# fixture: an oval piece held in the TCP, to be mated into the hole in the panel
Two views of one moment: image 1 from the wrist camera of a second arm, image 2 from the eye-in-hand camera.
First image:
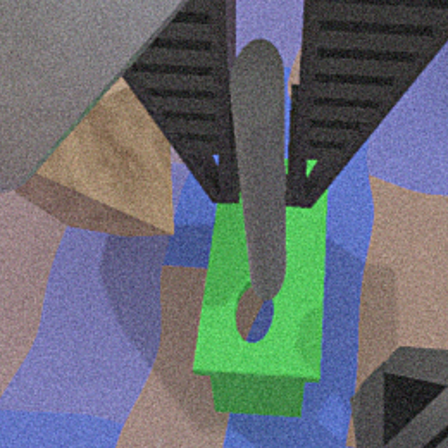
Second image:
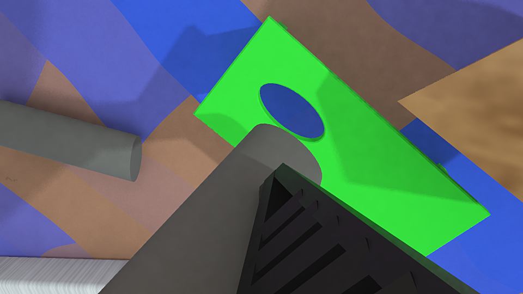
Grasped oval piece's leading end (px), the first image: (268, 266)
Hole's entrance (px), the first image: (254, 310)
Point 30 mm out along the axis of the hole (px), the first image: (252, 229)
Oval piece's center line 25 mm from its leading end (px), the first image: (264, 200)
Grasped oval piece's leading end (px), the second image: (287, 155)
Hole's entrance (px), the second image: (291, 113)
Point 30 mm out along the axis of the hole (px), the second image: (273, 173)
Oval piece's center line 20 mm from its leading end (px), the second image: (265, 197)
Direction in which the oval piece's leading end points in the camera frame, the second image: [0.25, -0.33, 0.91]
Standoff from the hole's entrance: 13.7 mm
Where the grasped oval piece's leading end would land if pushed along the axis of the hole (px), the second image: (293, 130)
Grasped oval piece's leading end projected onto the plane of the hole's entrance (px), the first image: (267, 300)
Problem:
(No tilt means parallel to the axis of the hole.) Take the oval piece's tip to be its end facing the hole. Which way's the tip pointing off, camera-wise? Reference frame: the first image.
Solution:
Away from the camera.
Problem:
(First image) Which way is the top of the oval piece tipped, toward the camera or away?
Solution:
toward
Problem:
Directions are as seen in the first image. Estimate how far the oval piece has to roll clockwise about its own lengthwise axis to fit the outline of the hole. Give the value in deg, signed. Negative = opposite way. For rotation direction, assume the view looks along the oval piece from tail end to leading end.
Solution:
1
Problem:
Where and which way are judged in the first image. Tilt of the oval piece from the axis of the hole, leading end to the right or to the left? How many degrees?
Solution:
Right, 2°
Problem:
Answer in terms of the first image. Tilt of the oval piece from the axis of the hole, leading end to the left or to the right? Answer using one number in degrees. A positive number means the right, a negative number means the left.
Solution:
2
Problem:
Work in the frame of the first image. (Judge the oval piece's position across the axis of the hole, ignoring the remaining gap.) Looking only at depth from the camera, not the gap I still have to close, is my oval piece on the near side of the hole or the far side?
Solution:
It's on the far side.
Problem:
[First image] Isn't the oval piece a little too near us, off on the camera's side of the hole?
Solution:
No
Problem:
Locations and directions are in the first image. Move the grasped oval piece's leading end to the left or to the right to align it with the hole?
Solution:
Left
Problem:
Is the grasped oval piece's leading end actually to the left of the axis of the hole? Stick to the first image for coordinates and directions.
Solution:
No
